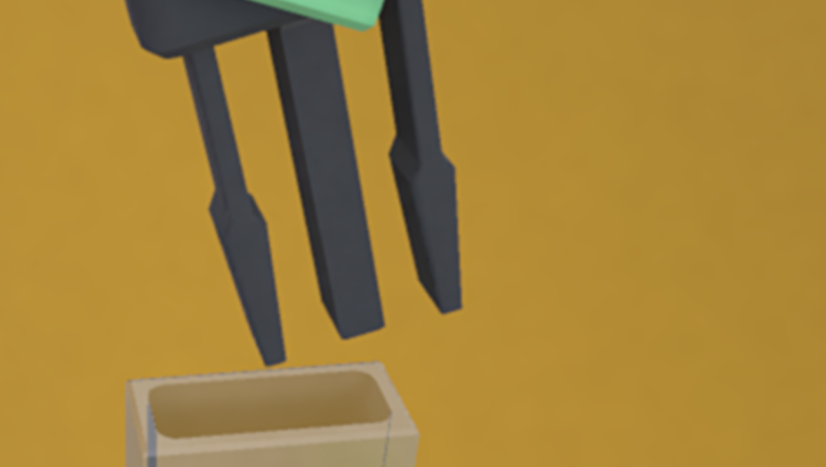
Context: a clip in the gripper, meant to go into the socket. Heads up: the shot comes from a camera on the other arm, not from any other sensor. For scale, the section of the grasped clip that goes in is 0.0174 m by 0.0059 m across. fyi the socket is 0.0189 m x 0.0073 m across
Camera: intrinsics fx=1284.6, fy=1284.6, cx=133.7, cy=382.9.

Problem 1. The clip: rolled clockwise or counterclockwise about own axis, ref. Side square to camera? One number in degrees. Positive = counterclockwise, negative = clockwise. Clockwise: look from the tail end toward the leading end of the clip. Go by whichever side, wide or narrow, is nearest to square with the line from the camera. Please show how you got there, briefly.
Across its leading end, its midline runs from (257, 347) to (450, 289)
Square to the camera, that would run from (254, 337) to (455, 299)
So it's rolled about 10° counterclockwise
=> 10
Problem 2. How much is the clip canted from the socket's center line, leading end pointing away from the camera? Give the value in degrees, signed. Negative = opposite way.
4
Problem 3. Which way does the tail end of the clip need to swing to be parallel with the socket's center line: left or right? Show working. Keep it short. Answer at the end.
Leading end at (353, 318)
20 mm back along its center line: (309, 84)
If it were straight, that would be at (382, 72)
The difference has a component of 72.4 px left
At about 14.62 px/mm, that's 72.4 / 14.62 = 5.0 mm
Its tail end leans asin(5.0 / 20) = 14° that way, so its leading end points right
=> right
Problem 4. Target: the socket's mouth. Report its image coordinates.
(268, 403)
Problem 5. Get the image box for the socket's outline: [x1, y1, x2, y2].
[144, 369, 396, 440]
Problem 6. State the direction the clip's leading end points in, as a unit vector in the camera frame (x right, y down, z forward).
[0.25, 0.78, 0.57]
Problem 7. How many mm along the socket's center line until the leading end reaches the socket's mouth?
6.8 mm
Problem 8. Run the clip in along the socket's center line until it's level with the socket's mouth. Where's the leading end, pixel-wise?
(345, 390)
